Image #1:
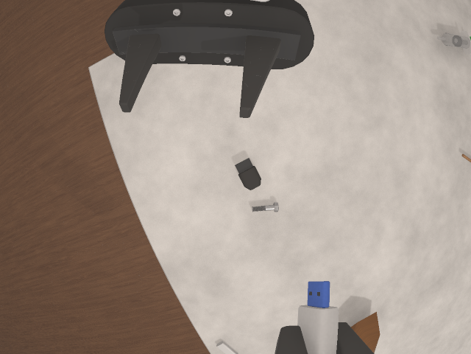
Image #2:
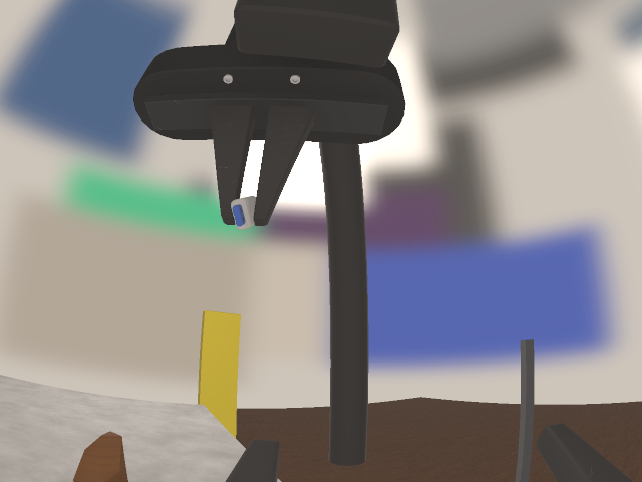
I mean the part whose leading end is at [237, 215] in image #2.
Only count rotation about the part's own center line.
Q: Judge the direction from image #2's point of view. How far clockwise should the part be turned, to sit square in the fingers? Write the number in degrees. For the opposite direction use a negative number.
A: 16
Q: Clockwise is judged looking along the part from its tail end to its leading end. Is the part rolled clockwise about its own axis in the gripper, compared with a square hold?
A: Yes
